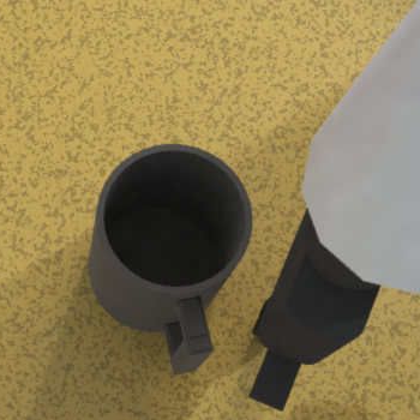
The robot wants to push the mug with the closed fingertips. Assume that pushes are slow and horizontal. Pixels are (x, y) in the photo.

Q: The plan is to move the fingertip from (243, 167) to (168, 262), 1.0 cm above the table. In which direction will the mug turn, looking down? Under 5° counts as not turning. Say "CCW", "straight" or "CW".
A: straight
